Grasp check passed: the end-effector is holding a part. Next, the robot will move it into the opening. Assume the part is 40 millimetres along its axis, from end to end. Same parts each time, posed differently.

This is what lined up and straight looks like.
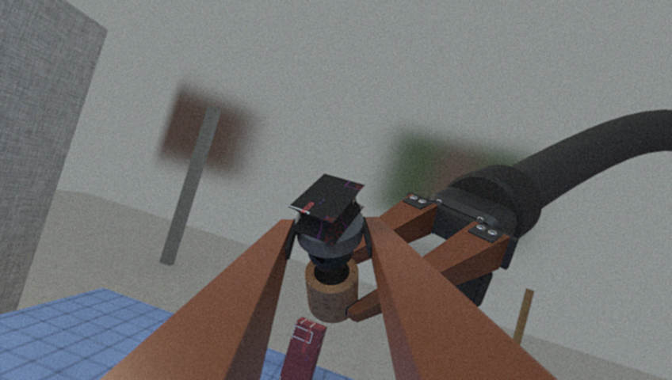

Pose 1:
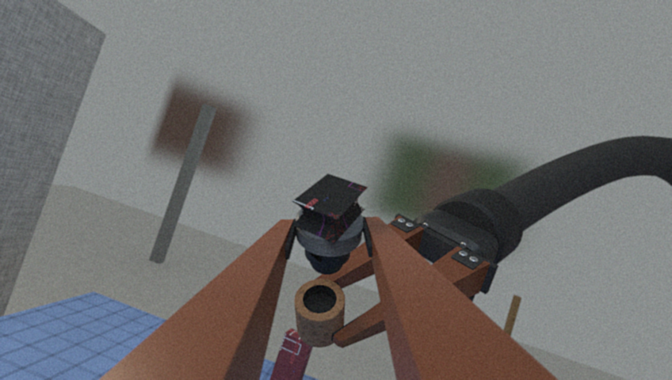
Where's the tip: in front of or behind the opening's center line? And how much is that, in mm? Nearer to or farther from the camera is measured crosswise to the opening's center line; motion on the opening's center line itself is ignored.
0.0 mm
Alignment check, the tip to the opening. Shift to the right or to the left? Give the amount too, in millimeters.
Left, 3.8 mm
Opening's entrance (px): (319, 298)

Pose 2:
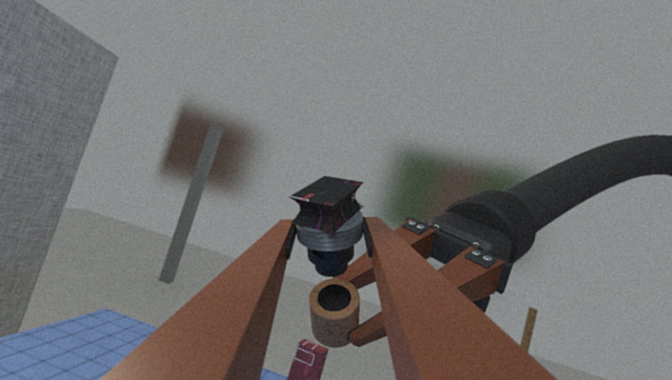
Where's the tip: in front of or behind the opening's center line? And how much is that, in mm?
In front, 4.7 mm
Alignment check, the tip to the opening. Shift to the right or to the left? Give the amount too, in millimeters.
Right, 0.7 mm
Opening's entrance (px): (334, 297)

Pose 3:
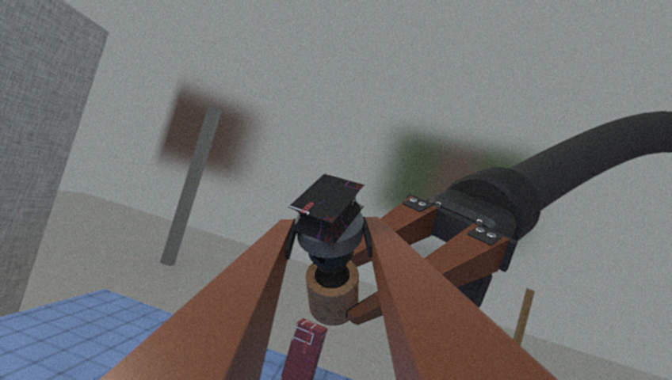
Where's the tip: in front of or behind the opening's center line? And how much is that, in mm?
In front, 0.5 mm
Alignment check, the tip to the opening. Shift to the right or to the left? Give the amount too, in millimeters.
0.0 mm
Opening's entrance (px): (332, 274)
